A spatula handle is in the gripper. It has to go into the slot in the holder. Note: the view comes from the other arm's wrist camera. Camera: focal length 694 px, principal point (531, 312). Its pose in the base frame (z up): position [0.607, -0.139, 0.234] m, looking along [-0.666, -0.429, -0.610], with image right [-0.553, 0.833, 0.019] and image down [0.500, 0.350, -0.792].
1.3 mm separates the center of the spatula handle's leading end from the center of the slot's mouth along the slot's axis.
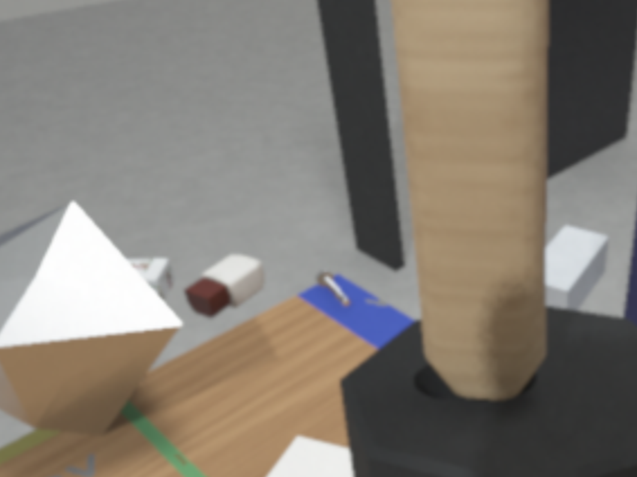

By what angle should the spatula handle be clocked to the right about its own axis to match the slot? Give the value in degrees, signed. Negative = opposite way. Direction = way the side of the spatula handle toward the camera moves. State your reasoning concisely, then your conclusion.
Across its leading end, its midline runs from (452, 382) to (521, 387)
Matched to the slot, that would run from (451, 385) to (521, 384)
So it's rolled about 9° to the left
Final answer: 9

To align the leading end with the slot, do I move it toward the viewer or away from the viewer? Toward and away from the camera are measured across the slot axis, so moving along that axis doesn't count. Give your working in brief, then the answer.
Leading end at (486, 385), slot at (475, 377)
Gap along the axis ≈ 1.3 mm
Pushed straight in, it lands at (487, 396)
Its miss has a component of 19.6 px toward the viewer
Scale that way ≈ 5.1 px/mm
Offset = 19.6 / 5.1 = 3.8 mm
Final answer: Away

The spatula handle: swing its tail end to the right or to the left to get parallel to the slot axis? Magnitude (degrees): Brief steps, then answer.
Leading end at (486, 385)
30 mm back along its center line: (472, 60)
If it were straight, that would be at (474, 56)
The difference has a component of 3.1 px to the left
At about 12.95 px/mm, that's 3.1 / 12.95 = 0.2 mm
Its tail end leans asin(0.2 / 30) = 0° that way
Final answer: 0°

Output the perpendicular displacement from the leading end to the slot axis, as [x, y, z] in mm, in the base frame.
[-2.3, -3.2, -0.9]

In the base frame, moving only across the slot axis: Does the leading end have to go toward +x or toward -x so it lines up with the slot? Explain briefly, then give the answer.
Move to the right ≈ -1.1 mm, along [-0.62, 0.78, 0.00]
Move away from the viewer ≈ 3.9 mm, along [-0.76, -0.61, -0.23]
x: -1.1 × -0.62 + 3.9 × -0.76 = -2.3 mm
Final answer: -x

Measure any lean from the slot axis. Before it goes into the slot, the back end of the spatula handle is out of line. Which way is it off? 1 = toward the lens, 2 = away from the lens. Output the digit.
1

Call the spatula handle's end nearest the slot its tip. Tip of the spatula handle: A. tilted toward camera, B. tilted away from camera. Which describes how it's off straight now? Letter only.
B

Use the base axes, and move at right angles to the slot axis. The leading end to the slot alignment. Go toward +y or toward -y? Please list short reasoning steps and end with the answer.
Move to the right ≈ -1.1 mm, along [-0.62, 0.78, 0.00]
Move away from the viewer ≈ 3.9 mm, along [-0.76, -0.61, -0.23]
y: -1.1 × 0.78 + 3.9 × -0.61 = -3.2 mm
Final answer: -y

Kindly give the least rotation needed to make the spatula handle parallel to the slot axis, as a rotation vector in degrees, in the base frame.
[3, -4, 0]

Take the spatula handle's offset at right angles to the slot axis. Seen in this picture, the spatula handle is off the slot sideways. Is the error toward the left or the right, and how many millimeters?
Toward the right, 1.1 mm

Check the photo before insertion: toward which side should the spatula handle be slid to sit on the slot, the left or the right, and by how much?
The left, 1.1 mm

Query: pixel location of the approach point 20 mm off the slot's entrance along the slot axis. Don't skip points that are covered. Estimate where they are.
(467, 185)

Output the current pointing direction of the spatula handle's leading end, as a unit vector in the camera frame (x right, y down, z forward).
[0.00, 0.87, 0.49]
